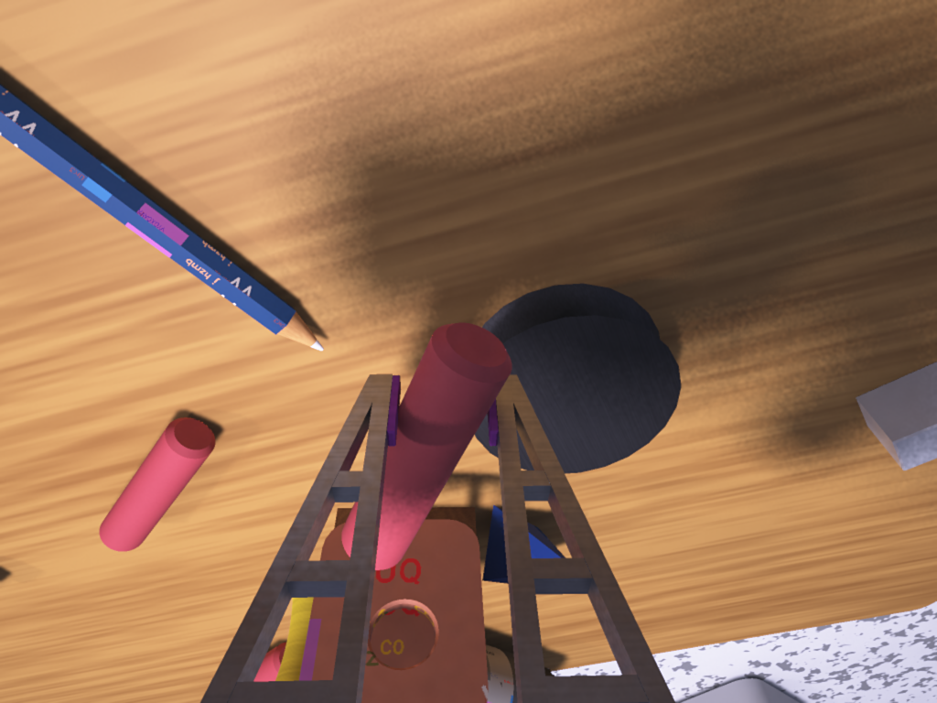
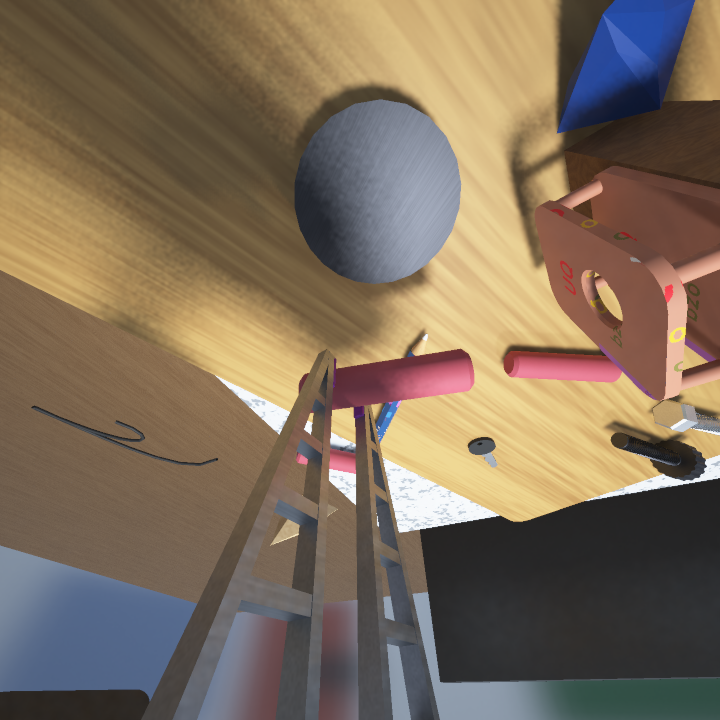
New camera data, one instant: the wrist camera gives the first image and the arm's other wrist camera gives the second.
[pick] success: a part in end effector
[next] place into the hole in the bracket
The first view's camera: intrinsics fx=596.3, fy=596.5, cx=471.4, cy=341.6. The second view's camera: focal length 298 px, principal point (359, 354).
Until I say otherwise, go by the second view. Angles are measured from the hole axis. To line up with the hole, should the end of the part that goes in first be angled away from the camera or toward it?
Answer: toward
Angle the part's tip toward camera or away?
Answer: toward
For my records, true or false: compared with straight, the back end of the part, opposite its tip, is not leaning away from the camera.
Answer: True
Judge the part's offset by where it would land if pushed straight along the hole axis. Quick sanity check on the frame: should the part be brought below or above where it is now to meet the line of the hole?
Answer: Above
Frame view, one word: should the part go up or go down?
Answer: up
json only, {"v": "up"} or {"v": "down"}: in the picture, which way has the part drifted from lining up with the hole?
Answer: {"v": "down"}
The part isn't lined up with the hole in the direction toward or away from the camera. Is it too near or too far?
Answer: Too far
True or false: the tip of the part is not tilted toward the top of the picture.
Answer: True
